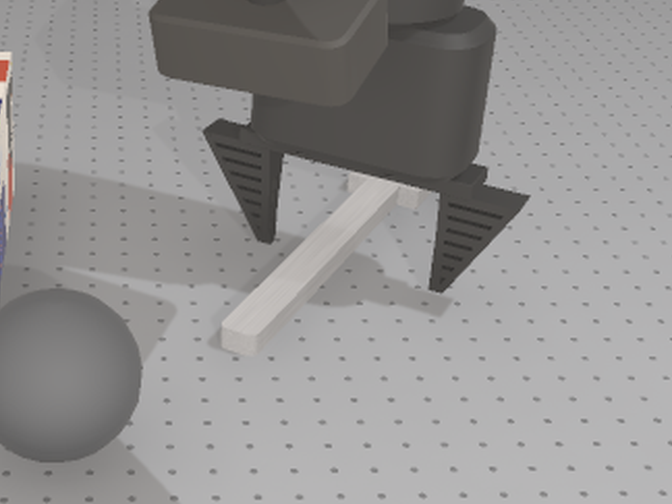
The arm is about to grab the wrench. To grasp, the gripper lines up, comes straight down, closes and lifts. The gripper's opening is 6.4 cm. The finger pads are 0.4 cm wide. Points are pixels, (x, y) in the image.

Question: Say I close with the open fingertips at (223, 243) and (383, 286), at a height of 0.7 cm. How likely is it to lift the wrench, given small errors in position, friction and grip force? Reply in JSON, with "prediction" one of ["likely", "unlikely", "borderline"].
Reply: {"prediction": "borderline"}
